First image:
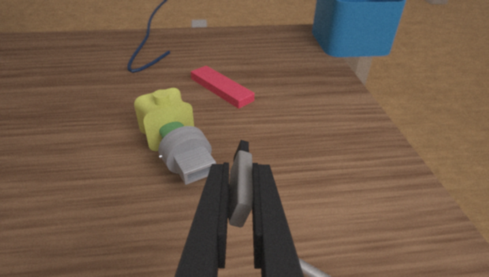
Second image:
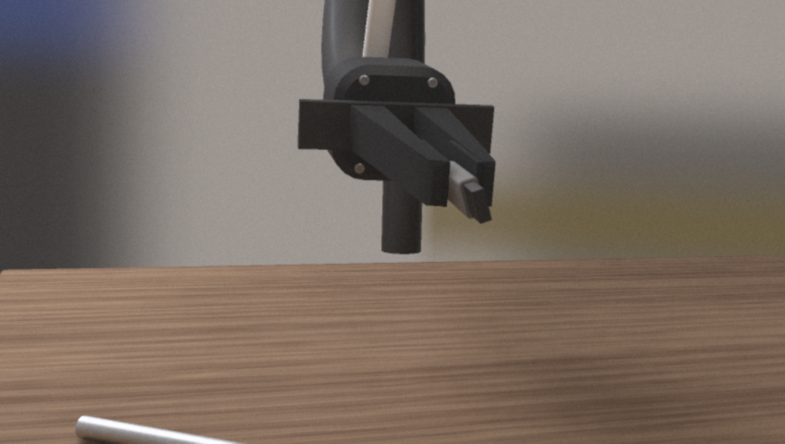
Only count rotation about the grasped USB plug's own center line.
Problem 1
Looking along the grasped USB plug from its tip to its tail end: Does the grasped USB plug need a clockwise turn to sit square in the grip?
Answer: Yes
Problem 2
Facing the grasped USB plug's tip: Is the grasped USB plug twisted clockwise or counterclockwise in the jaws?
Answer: Counterclockwise
